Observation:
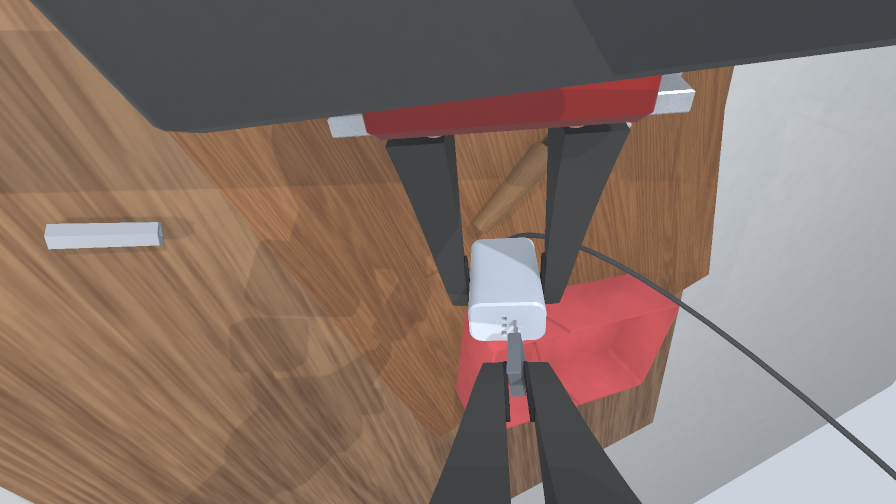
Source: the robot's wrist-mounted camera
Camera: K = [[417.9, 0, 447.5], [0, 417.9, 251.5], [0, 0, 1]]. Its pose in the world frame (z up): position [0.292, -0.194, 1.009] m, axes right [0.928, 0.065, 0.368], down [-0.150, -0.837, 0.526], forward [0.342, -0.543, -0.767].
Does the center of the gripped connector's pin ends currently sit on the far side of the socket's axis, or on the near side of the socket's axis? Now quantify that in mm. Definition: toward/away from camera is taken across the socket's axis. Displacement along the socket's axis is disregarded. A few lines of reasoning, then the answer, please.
Tip at [516, 328], socket at [504, 326]
Gap along the axis ≈ 0.2 mm
Pushed straight in, it lands at [516, 327]
Its miss has a component of 2.0 px to the far side
Scale that way ≈ 2.0 px/mm
Offset = 2.0 / 2.0 = 1.0 mm
Final answer: 1.0 mm to the far side

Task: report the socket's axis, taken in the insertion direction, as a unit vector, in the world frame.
[0.44, 0.00, -0.90]

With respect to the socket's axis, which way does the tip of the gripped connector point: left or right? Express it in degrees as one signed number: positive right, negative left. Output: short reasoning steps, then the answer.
Tip at [516, 328]
20 mm back along its center line: [516, 369]
If it were straight, that would be at [520, 369]
The difference has a component of 3.8 px left
At about 3.04 px/mm, that's 3.8 / 3.04 = 1.2 mm
Its tail end leans asin(1.2 / 20) = 3° that way, so its tip points right
Final answer: 3

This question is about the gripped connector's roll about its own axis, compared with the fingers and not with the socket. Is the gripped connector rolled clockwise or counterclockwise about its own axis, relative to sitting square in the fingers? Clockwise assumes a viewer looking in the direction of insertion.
Counterclockwise

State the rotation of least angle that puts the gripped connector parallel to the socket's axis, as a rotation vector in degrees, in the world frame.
[0, 4, 0]

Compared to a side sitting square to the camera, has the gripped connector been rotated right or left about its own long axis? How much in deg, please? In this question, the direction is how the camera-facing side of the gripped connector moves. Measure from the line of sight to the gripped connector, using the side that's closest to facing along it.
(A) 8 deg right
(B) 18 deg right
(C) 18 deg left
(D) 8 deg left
D

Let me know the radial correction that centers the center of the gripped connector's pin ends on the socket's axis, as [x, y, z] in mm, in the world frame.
[-4.1, 0.1, -2.0]

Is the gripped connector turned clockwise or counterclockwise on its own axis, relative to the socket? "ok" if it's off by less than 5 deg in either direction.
Counterclockwise

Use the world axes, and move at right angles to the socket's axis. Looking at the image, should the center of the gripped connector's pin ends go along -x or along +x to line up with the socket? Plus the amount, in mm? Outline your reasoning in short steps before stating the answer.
Move right ≈ -4.4 mm, along [0.88, 0.20, 0.43]
Move to the far side ≈ -1.0 mm, along [0.18, -0.98, 0.09]
x: -4.4 × 0.88 + -1.0 × 0.18 = -4.1 mm
Final answer: 4.1 mm -x

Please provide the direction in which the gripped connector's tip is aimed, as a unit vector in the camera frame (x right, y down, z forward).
[0.14, -0.54, 0.83]

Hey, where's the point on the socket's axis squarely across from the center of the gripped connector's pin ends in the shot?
[504, 326]
